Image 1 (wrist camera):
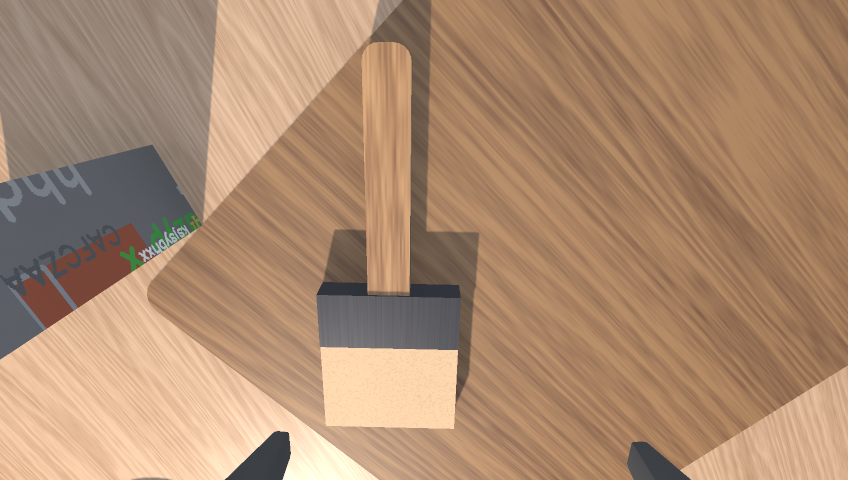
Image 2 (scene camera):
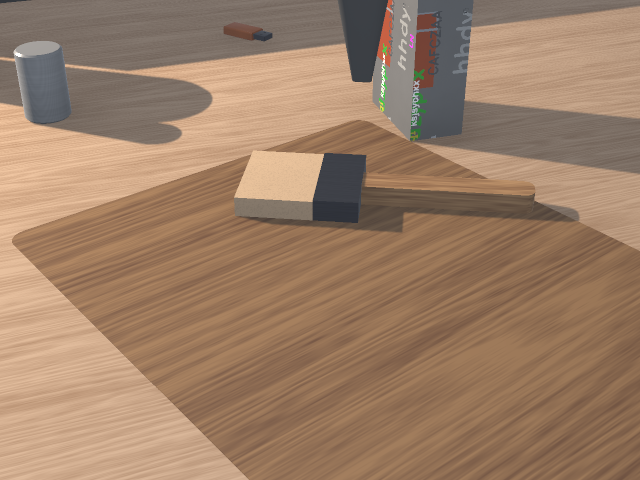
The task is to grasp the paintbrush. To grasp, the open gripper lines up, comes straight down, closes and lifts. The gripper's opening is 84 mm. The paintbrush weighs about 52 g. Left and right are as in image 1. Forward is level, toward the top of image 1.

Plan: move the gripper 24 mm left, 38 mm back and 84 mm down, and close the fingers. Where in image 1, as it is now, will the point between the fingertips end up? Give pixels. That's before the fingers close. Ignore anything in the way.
(391, 369)

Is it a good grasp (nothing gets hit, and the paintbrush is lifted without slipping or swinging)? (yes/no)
no
